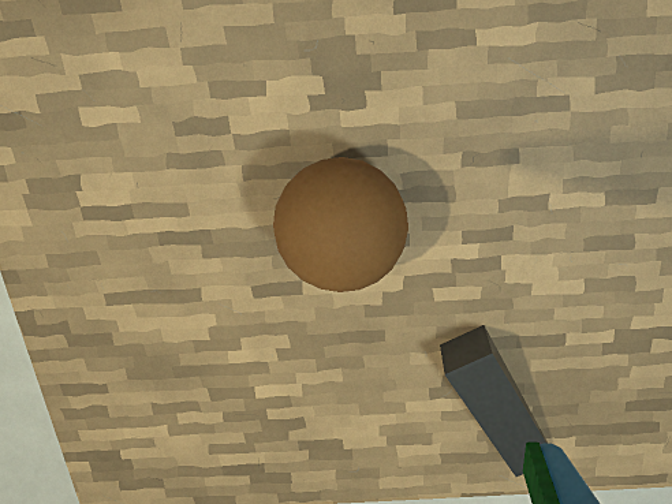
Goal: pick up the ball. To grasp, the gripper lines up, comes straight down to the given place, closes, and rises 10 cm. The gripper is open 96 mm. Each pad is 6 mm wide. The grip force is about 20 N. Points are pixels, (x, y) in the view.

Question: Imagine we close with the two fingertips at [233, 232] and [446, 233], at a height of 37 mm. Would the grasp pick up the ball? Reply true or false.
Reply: true
